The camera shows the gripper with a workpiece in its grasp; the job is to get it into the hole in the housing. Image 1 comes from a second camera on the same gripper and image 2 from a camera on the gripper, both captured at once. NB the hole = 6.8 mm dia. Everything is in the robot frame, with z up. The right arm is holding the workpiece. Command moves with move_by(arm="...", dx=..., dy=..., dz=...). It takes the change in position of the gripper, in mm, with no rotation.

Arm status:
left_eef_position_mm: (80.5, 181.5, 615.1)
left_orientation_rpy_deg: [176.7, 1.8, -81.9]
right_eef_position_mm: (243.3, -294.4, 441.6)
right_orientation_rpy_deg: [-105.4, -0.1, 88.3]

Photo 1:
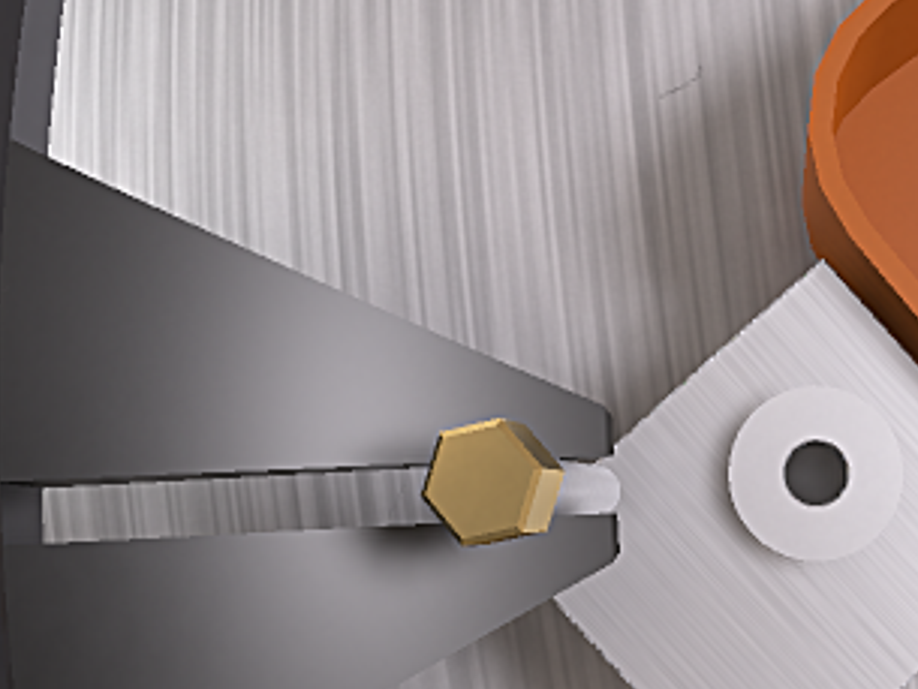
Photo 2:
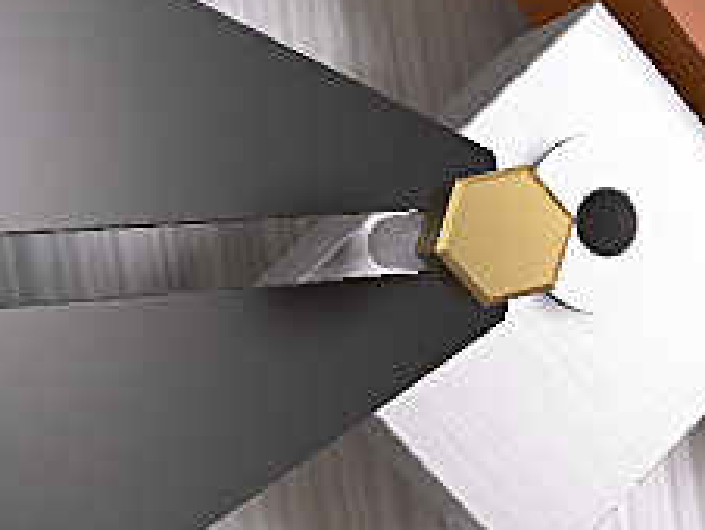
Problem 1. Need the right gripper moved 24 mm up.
move_by(arm="right", dx=0.0, dy=0.0, dz=24.0)
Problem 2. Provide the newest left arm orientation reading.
[176.7, 1.8, -81.9]
